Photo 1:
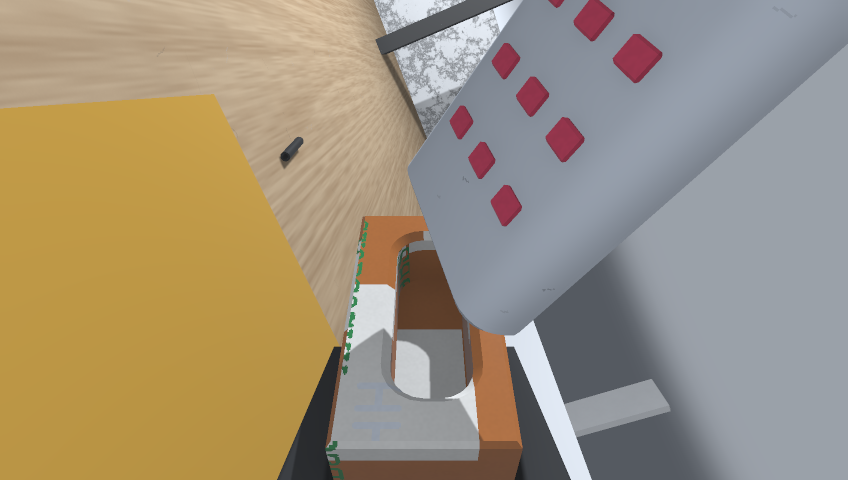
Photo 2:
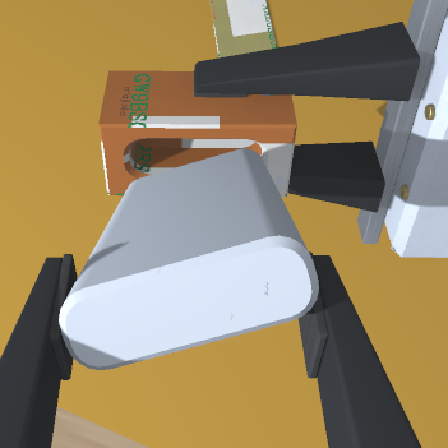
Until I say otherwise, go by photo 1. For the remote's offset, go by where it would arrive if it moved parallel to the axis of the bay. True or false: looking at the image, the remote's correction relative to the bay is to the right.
False

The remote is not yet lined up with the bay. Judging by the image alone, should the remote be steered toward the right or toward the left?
Toward the left

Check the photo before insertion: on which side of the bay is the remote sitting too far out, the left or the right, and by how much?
The right, 4.4 mm

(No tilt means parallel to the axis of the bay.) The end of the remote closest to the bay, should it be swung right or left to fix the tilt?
It should be swung right.

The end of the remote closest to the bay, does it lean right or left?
It leans left.

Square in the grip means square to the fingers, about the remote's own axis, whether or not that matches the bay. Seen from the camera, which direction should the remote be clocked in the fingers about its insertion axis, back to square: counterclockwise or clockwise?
clockwise

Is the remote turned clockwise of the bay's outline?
No.

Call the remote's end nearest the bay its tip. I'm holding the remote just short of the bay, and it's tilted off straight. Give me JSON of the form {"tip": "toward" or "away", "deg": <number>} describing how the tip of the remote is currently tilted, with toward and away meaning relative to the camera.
{"tip": "toward", "deg": 3}

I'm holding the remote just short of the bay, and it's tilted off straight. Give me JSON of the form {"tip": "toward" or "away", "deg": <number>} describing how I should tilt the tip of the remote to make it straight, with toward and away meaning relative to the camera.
{"tip": "away", "deg": 3}
